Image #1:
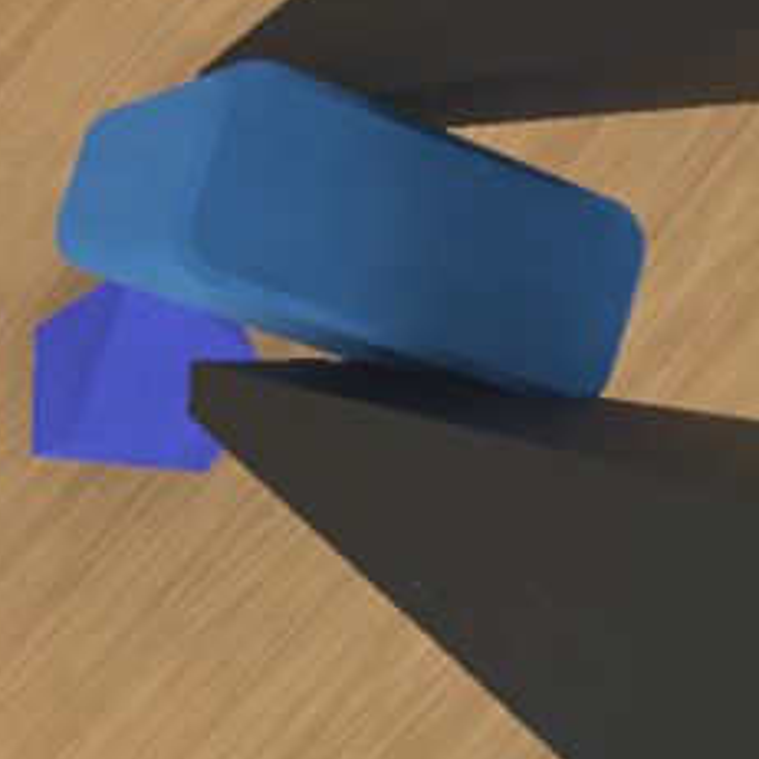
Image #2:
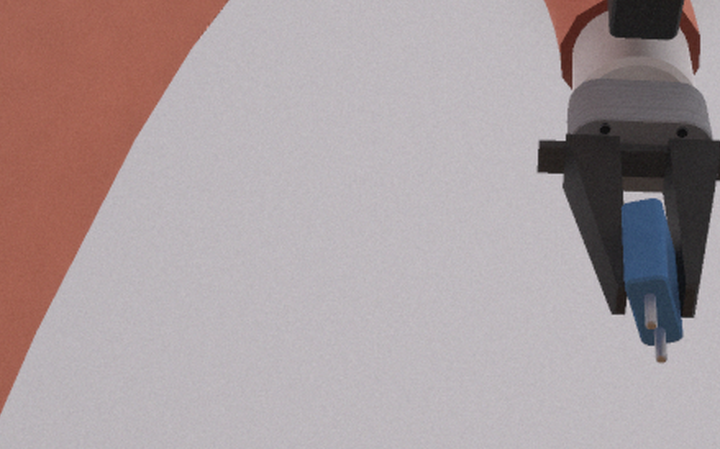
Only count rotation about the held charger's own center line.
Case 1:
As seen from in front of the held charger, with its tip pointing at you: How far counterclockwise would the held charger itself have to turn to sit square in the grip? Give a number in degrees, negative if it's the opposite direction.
-17

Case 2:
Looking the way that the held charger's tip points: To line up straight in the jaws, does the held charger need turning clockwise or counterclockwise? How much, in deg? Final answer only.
counterclockwise, 17 degrees
